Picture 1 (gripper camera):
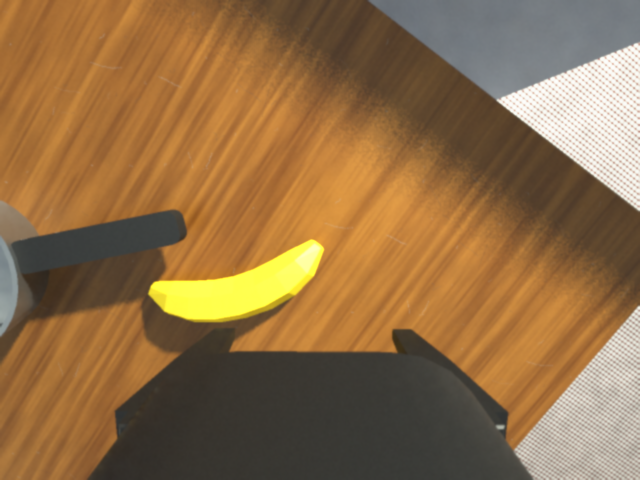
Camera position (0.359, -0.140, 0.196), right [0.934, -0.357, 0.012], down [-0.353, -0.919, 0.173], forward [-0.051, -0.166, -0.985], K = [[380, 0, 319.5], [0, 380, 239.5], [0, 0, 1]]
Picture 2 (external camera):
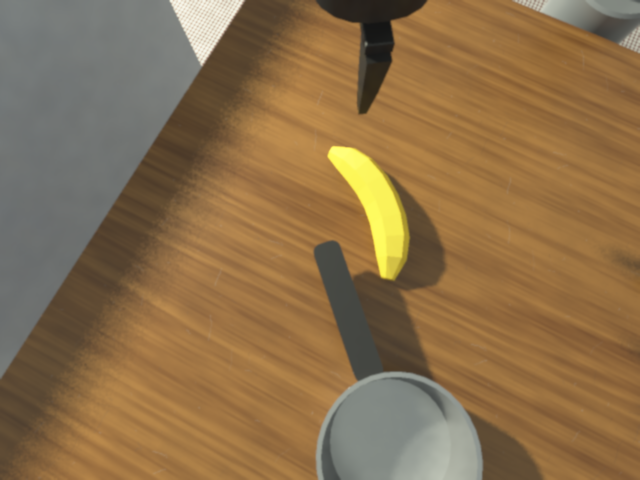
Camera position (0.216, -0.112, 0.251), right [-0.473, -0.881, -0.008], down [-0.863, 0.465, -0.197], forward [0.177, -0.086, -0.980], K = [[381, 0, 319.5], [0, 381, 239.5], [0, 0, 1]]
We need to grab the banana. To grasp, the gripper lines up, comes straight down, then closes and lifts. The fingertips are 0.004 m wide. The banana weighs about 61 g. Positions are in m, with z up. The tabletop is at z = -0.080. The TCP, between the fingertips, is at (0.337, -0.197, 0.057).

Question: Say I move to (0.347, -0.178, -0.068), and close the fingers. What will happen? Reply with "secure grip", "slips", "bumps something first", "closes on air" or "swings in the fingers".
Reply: closes on air

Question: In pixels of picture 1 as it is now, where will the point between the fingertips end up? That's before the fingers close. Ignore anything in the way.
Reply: (318, 231)

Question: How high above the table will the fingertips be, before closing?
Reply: 0.012 m

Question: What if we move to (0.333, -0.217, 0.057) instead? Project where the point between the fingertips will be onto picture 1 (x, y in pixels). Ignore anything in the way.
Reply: (322, 382)

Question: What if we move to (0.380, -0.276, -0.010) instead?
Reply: (429, 379)

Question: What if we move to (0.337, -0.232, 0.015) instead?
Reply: (339, 360)

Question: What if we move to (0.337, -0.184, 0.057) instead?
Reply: (301, 303)
